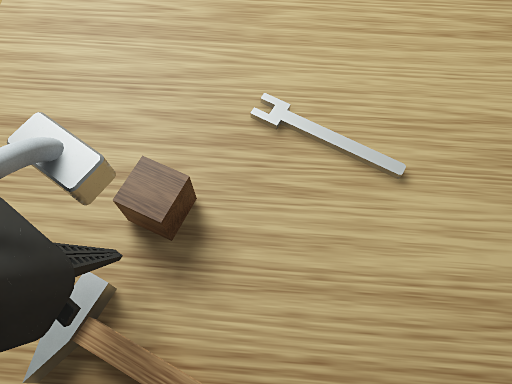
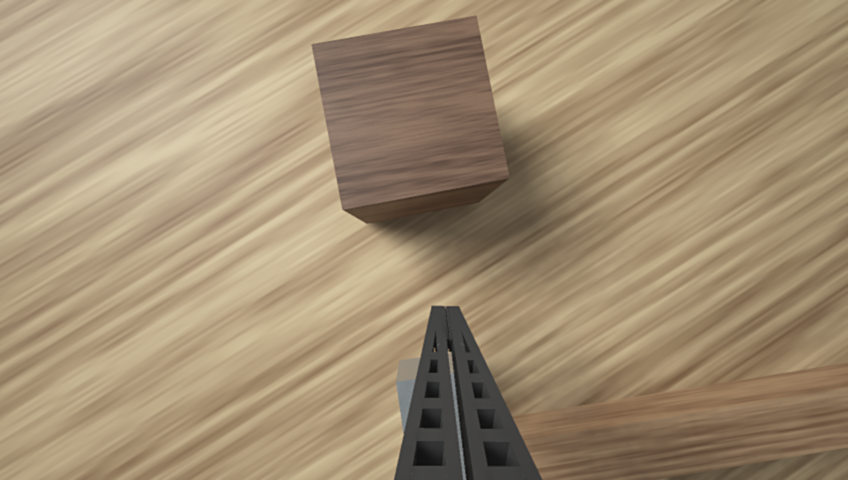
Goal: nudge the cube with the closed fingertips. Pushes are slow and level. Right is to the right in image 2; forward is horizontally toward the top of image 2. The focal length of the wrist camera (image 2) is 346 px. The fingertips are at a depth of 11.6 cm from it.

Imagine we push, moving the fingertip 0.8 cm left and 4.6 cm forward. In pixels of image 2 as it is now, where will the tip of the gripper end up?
[420, 174]

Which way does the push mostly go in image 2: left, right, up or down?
up

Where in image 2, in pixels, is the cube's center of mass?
[411, 138]

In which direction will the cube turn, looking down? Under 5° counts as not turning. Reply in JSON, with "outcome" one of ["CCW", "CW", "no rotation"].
{"outcome": "no rotation"}
